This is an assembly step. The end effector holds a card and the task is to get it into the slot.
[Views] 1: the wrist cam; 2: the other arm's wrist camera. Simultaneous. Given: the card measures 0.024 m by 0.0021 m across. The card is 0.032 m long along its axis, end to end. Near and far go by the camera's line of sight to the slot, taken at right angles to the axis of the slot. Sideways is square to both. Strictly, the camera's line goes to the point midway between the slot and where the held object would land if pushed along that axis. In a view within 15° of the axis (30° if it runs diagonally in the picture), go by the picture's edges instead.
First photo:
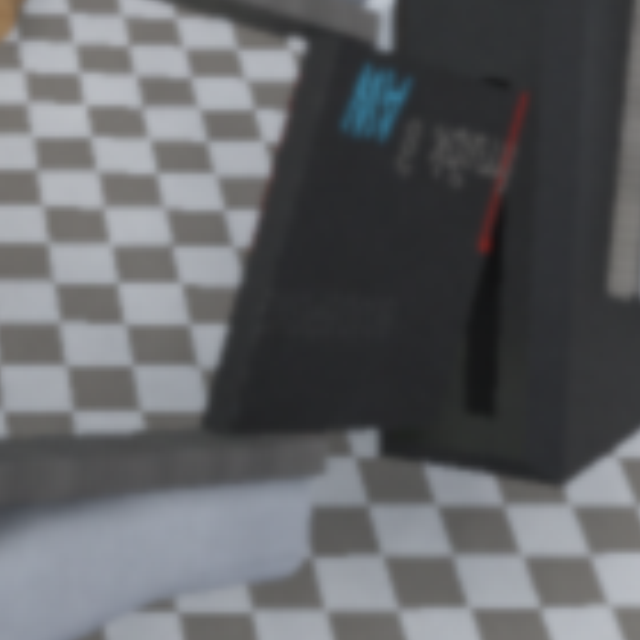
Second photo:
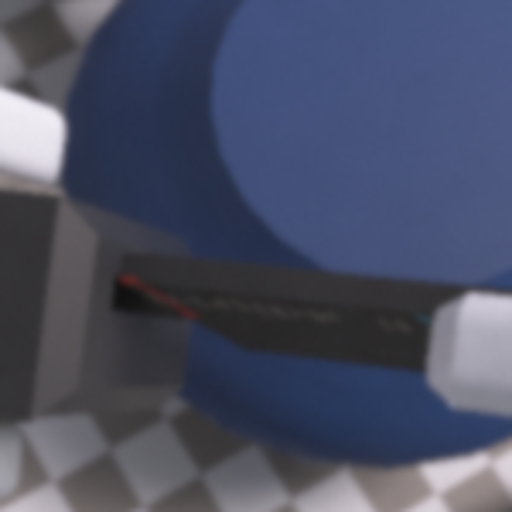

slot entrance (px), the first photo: (486, 249)
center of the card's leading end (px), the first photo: (471, 258)
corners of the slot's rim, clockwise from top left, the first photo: (476, 77), (510, 79), (495, 418), (462, 413)
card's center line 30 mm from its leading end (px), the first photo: (283, 235)
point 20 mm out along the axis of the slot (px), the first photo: (364, 302)
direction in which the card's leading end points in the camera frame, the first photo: [0.46, 0.05, 0.88]
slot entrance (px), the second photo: (152, 299)
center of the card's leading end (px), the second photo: (187, 304)
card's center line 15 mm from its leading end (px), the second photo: (379, 326)
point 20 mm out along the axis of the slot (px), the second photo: (420, 333)
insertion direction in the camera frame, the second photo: [-0.94, -0.13, 0.32]
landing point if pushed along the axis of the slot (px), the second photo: (153, 300)
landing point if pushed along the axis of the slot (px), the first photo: (485, 251)

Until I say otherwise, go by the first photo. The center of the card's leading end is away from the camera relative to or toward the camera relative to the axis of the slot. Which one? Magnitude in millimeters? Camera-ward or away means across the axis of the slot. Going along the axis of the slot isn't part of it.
0 mm

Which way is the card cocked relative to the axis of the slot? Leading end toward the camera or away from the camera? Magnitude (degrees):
away, 6°

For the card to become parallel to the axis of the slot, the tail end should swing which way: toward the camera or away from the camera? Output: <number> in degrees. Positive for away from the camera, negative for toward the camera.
6

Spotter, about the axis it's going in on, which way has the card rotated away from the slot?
Clockwise

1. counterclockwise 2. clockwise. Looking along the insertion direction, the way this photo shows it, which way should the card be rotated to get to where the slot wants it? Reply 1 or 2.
1

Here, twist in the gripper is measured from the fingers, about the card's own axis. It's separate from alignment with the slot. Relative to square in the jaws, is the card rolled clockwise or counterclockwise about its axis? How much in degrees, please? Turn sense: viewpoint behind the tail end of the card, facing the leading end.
clockwise, 9°

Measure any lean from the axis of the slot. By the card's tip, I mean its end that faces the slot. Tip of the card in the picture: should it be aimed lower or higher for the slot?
higher
